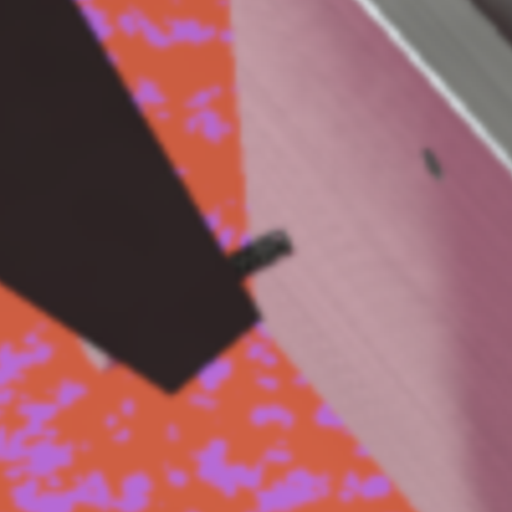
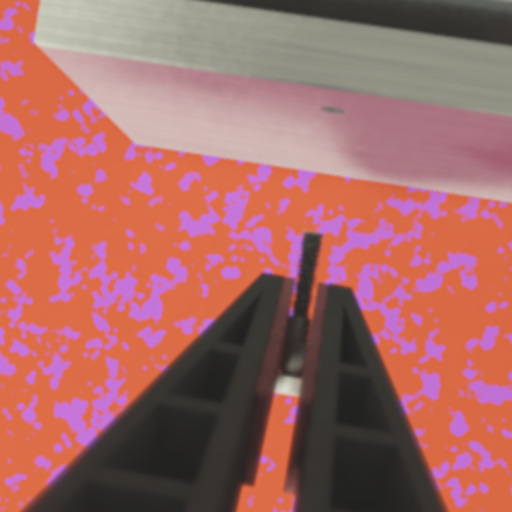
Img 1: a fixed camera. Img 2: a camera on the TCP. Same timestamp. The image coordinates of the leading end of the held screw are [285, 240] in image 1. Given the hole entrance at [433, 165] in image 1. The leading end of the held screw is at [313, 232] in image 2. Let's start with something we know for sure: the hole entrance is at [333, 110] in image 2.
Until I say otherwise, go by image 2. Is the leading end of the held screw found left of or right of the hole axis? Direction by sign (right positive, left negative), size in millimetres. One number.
0.0

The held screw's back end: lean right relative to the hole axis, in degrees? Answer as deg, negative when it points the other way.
0
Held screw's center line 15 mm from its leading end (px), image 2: [294, 349]
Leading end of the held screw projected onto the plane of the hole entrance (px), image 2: [333, 110]
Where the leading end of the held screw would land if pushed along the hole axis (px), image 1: [433, 164]
